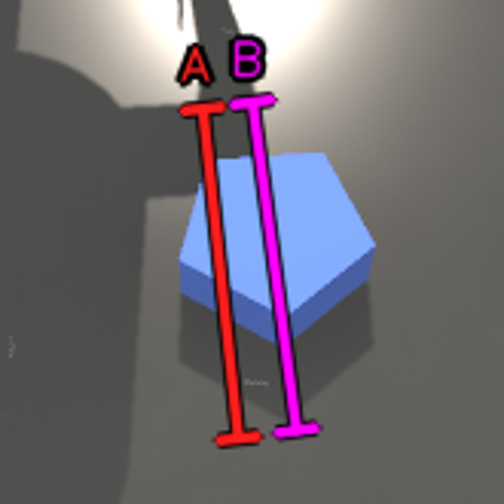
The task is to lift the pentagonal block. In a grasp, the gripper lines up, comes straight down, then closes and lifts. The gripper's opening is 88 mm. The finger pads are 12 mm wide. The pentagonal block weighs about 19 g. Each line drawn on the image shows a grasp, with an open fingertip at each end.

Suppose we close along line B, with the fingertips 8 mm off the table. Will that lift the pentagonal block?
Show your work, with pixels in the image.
Open fingertips: [252, 102] and [296, 430]
Way in: clear.
The fingers overlap it by 8 mm from their tips.
Width at the pads: 42 mm
Once gripped, the pads press on it head-on.
Weight: about 19 g
Center of mass: [272, 242], 2 mm horizontally from the middle of where it's gripped
The pads can hold that.
Answer: Yes.
